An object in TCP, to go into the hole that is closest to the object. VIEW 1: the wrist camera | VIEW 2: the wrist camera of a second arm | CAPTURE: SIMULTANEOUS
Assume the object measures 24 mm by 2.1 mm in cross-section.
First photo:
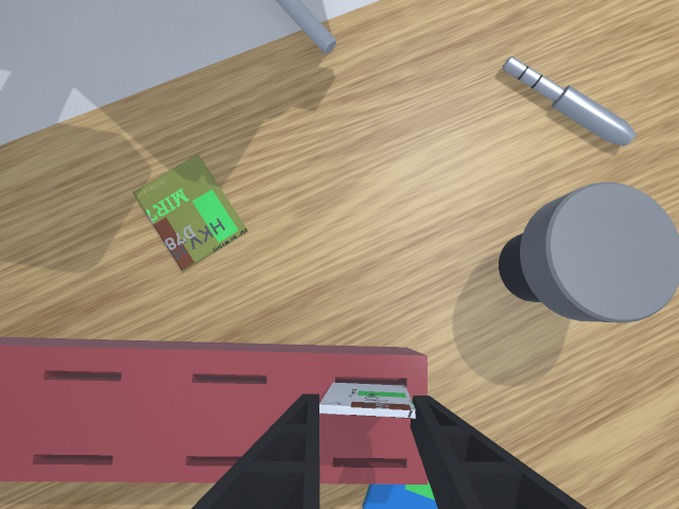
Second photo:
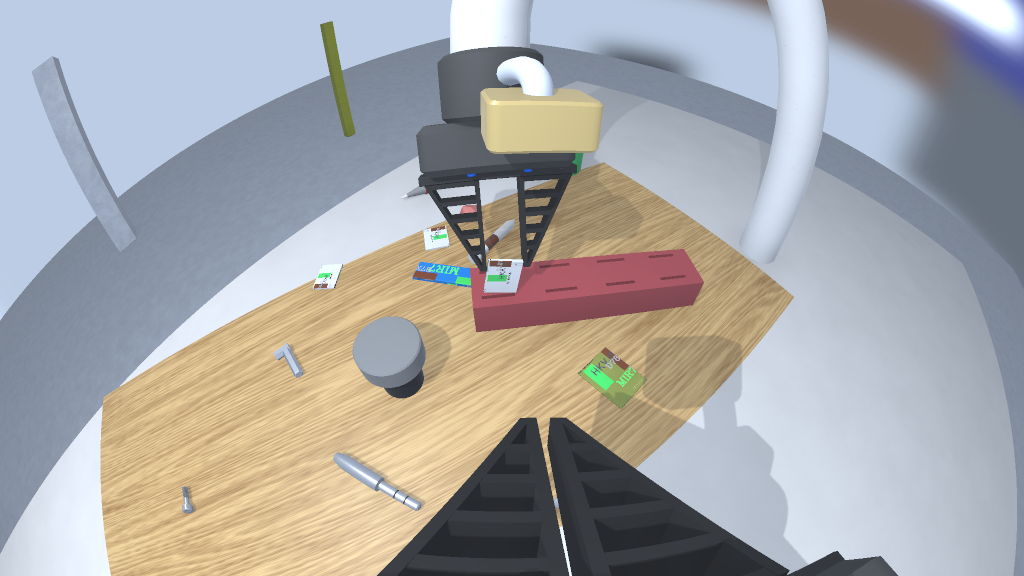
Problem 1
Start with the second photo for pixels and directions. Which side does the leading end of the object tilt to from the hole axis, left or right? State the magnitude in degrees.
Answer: left, 9°
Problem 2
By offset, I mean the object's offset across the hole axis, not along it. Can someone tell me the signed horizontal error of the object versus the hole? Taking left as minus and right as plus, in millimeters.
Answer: +1 mm
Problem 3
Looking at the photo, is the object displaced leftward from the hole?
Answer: No
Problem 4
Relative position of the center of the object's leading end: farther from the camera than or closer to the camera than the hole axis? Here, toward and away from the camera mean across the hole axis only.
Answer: farther
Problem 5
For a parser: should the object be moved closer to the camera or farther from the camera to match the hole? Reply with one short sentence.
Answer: It should be moved closer to the camera.
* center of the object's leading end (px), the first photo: [368, 387]
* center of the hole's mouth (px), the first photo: [371, 381]
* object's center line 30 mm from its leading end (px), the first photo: [366, 409]
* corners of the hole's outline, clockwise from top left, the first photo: [335, 376], [407, 378], [407, 387], [335, 385]
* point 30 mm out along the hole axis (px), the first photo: [388, 404]
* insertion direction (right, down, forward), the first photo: [-0.05, 0.13, 0.99]
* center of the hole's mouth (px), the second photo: [498, 296]
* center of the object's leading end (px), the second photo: [499, 291]
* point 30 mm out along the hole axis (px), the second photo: [496, 267]
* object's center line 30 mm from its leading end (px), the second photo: [505, 262]
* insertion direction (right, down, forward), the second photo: [0.01, 0.68, 0.74]
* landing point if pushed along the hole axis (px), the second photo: [500, 294]
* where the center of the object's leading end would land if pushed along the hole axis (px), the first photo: [367, 385]
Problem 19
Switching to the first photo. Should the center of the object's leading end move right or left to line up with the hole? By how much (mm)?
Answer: right, 1 mm
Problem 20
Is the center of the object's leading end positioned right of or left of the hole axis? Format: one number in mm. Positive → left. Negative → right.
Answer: 1
